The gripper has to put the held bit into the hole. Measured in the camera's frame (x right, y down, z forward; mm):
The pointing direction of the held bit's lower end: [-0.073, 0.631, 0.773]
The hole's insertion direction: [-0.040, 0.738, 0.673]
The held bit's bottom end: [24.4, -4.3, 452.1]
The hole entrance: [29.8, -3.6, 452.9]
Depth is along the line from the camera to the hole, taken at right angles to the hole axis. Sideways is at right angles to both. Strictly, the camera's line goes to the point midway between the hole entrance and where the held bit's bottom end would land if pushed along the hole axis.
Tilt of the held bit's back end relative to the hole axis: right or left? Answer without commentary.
Right

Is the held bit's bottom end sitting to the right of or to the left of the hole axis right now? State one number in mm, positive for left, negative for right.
5.4

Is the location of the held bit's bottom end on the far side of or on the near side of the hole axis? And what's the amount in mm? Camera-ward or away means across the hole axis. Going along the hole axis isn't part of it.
0.7 mm to the near side

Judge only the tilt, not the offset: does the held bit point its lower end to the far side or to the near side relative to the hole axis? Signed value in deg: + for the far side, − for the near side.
8
